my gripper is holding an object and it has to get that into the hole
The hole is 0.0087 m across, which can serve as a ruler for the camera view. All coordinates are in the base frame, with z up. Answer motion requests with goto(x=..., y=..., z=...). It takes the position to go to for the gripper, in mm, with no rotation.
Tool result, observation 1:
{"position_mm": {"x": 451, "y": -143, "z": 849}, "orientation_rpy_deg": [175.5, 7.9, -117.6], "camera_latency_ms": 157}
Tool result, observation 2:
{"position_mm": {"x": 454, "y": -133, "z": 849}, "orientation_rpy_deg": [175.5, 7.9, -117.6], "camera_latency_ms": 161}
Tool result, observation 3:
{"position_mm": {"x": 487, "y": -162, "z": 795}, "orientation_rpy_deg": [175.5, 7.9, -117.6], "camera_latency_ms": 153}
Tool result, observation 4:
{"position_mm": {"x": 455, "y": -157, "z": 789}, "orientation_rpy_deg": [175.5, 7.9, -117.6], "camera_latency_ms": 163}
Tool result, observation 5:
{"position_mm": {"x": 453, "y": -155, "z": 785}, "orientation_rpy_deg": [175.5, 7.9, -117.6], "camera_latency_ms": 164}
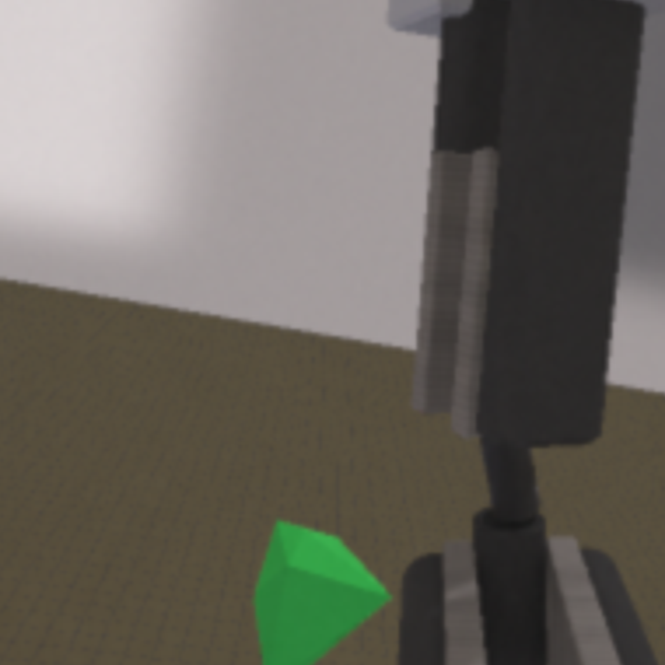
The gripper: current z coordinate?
785 mm
